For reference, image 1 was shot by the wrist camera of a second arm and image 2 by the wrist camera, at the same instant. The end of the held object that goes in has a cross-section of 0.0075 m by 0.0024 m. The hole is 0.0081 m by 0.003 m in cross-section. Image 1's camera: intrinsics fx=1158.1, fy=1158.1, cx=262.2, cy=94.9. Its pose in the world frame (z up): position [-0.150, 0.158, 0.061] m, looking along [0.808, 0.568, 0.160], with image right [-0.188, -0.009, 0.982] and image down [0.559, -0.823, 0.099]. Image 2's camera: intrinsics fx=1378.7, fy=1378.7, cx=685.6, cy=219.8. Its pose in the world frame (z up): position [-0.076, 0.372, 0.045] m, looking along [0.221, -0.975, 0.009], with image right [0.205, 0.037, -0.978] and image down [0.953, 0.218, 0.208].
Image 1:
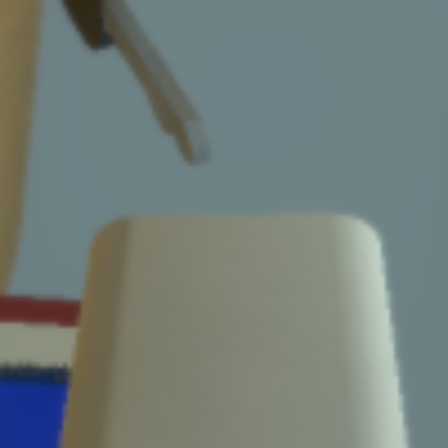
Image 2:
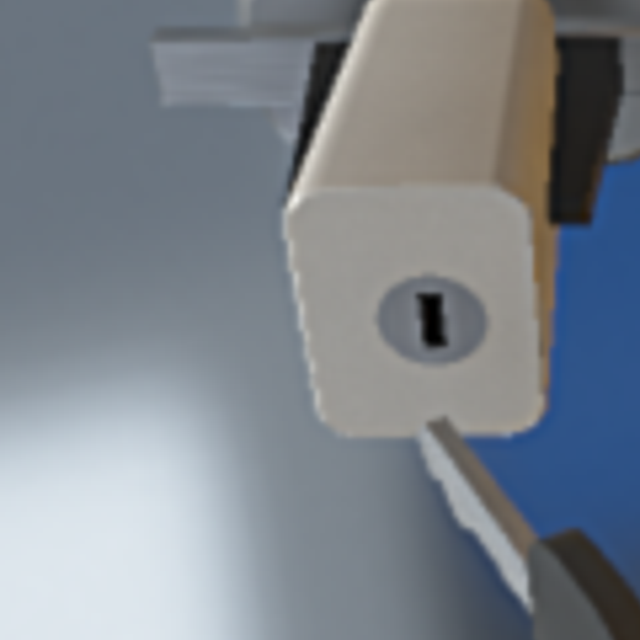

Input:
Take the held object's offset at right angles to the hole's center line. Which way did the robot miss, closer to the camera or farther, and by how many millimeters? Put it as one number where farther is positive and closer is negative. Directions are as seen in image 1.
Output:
-3.6 mm
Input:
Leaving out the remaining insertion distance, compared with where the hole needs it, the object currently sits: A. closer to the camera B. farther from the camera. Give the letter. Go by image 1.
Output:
A
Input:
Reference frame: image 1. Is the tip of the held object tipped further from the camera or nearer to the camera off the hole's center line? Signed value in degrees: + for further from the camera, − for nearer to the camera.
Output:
+7
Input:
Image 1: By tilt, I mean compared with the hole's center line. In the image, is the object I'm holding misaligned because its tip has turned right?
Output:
Yes
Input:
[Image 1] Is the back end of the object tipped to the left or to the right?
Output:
left
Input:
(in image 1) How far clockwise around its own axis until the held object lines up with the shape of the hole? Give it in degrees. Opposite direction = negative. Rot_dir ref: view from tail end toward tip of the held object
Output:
+1
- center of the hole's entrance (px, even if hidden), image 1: [225, 341]
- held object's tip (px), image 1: [201, 157]
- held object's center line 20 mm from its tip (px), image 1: [139, 59]
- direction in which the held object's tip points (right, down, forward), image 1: [0.45, 0.63, -0.63]
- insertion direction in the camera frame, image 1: [0.01, 0.60, -0.80]
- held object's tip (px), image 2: [430, 437]
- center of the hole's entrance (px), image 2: [432, 321]
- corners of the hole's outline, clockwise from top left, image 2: [416, 294], [441, 293], [447, 347], [423, 348]
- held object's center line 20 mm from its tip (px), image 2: [501, 537]
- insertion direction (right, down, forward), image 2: [-0.04, -0.52, 0.85]
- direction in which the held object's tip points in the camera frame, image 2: [-0.48, -0.34, 0.81]
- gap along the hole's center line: 26.6 mm
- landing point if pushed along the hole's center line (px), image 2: [455, 295]
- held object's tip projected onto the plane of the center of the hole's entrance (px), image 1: [194, 318]
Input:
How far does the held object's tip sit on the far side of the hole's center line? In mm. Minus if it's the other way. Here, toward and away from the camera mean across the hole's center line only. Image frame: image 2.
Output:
-4.4
